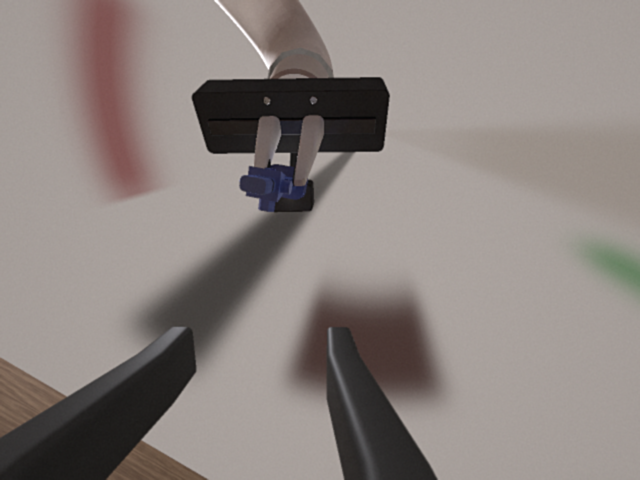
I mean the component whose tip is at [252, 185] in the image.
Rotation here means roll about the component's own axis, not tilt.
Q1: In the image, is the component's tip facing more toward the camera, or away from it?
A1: toward
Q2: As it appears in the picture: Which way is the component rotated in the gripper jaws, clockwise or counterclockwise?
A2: clockwise
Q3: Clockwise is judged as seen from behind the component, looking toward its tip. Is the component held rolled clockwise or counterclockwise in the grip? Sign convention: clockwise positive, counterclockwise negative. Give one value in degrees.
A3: -11
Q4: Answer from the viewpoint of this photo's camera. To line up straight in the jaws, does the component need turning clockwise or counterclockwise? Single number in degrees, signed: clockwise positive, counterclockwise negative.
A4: -11
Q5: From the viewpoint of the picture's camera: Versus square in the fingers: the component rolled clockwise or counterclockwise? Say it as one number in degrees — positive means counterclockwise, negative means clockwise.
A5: -11
